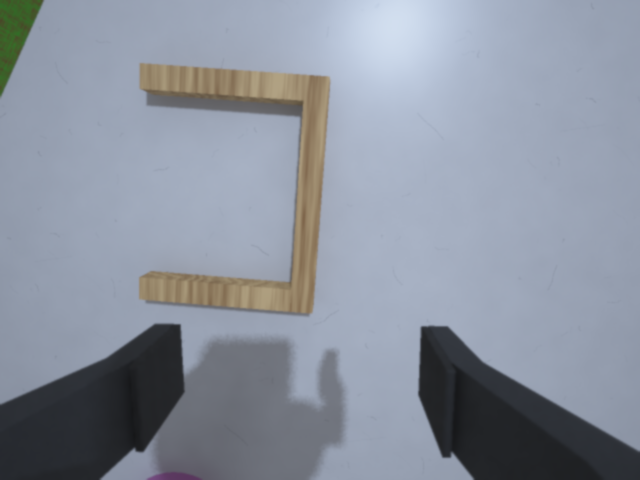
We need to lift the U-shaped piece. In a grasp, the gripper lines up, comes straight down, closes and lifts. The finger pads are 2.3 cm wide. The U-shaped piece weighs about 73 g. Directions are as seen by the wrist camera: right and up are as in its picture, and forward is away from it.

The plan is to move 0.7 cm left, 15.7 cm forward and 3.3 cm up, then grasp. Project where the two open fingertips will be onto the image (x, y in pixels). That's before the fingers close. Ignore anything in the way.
[248, 244] and [353, 245]

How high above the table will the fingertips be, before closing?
2.0 cm

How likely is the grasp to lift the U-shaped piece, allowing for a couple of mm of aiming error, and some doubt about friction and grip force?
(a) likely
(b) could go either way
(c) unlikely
b
